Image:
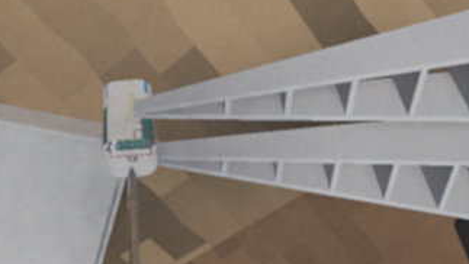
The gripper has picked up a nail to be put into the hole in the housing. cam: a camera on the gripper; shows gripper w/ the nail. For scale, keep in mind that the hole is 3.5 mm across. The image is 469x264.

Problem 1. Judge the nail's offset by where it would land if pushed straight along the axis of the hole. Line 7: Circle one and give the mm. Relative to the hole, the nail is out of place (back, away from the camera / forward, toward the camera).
Back, away from the camera, 2.3 mm

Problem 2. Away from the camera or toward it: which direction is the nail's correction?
Toward the camera.

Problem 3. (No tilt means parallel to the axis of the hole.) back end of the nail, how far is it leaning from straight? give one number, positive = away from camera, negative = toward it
-2.2°

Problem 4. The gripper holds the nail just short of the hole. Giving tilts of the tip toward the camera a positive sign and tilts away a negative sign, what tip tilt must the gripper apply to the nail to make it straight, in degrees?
+2.2°
